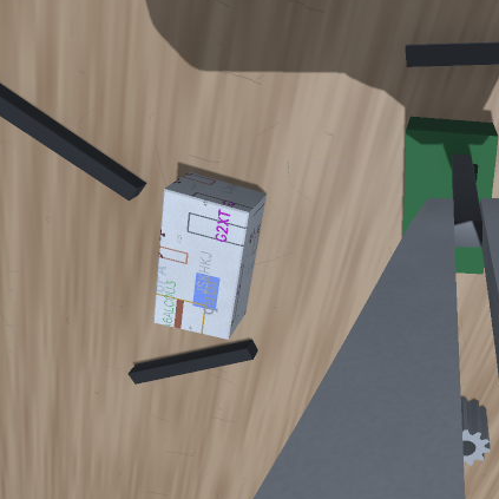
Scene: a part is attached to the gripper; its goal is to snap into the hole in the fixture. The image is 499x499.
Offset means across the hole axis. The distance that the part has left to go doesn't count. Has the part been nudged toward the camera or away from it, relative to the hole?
Toward it

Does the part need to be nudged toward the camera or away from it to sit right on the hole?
Away from it

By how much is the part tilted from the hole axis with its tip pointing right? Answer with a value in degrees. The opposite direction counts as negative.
0

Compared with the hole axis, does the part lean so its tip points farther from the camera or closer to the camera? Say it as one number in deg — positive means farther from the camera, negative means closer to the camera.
0

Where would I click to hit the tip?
(461, 164)

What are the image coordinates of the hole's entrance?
(467, 173)

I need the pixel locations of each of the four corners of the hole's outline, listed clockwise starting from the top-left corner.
(457, 162), (478, 164), (476, 184), (455, 182)

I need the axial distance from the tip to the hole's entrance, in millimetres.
2

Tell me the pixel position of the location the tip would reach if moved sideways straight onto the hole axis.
(467, 175)

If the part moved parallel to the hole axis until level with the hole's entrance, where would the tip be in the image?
(461, 162)
